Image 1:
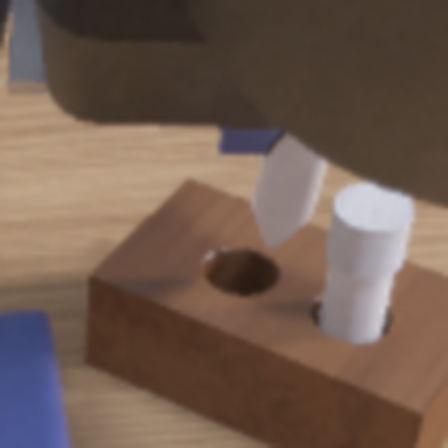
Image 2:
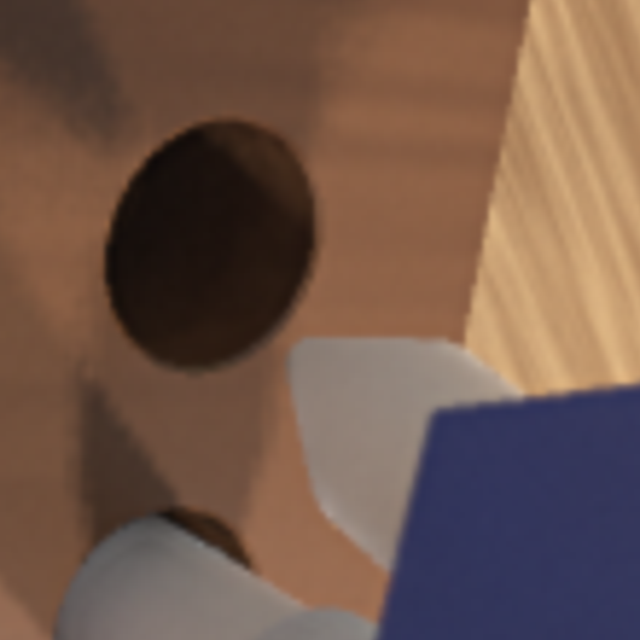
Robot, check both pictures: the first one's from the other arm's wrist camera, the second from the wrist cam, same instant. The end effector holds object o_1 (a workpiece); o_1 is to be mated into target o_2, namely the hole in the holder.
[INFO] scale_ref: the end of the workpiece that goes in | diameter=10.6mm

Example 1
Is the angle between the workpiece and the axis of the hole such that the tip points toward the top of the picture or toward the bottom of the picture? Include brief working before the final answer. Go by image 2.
Tip at [308, 359]
10 mm back along its center line: [408, 443]
If it were straight, that would be at [430, 417]
The difference has a component of 32.0 px toward the bottom of the picture
At about 20.62 px/mm, that's 32.0 / 20.62 = 1.6 mm
Its back end leans asin(1.6 / 10) = 9° that way, so its tip points toward the top of the picture
=> up
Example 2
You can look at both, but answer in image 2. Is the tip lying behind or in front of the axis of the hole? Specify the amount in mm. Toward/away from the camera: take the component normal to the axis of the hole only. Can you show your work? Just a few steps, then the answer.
Image 2: tip at [308, 359], hole at [216, 245]
Image 1: tip at [271, 243], hole at [240, 270]
Let g be the gap along the axis, d the offset away from image 2's camera, and s the offset downward in image 2
s ≈ 3.4 mm
In image 2 it looks 6.7 mm out along the axis: 0.61 g + 0.8 d - 0.02 s = 6.7
In image 1 it looks 4.7 mm across the axis (right is positive): 0.68 d + 0.73 s = 4.7
Solving: g = 6.8 mm, d = 3.3 mm
=> 3.3 mm behind
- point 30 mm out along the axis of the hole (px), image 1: [259, 130]
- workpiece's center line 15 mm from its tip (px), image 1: [288, 182]
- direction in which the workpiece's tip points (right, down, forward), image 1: [-0.01, 0.58, 0.82]
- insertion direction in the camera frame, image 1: [0.04, 0.69, 0.72]
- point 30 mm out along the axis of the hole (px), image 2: [605, 415]
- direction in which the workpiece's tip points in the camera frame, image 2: [-0.63, -0.41, 0.66]
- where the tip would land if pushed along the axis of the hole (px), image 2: [233, 323]
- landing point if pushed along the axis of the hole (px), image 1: [267, 273]
